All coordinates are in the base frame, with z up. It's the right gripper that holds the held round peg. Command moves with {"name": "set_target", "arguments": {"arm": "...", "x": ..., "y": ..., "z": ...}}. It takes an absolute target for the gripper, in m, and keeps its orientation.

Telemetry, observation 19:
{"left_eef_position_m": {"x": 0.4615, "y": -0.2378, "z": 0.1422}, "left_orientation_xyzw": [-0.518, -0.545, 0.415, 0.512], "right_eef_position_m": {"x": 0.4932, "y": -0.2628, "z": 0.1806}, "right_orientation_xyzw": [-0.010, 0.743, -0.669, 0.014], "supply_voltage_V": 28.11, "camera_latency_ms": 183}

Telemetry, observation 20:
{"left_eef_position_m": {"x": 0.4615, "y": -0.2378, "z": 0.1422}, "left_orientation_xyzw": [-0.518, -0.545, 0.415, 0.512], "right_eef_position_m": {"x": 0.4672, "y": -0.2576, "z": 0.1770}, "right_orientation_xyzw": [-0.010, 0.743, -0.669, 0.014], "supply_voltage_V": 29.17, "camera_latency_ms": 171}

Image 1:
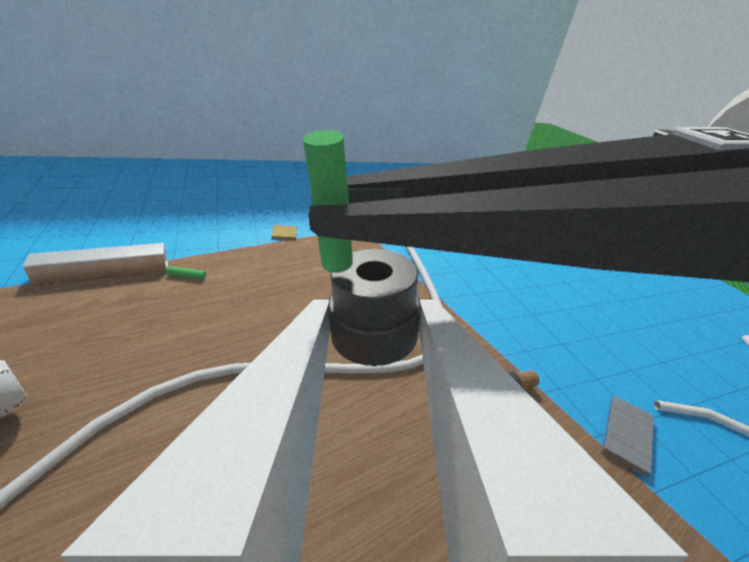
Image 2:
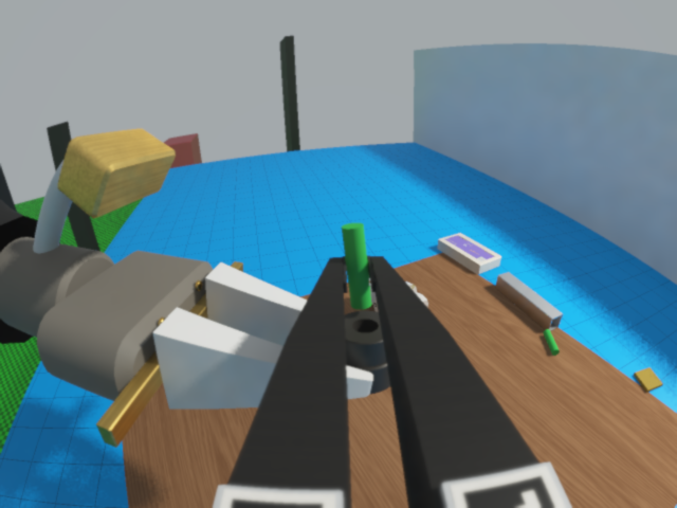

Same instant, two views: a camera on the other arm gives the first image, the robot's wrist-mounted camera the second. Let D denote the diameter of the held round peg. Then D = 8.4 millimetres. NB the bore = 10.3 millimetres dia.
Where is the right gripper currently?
{"x": 0.4672, "y": -0.2576, "z": 0.1770}
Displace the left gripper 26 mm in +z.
{"name": "set_target", "arguments": {"arm": "left", "x": 0.4615, "y": -0.2378, "z": 0.1682}}
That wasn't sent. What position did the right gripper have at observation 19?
{"x": 0.4932, "y": -0.2628, "z": 0.1806}
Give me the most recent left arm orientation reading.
[-0.518, -0.545, 0.415, 0.512]
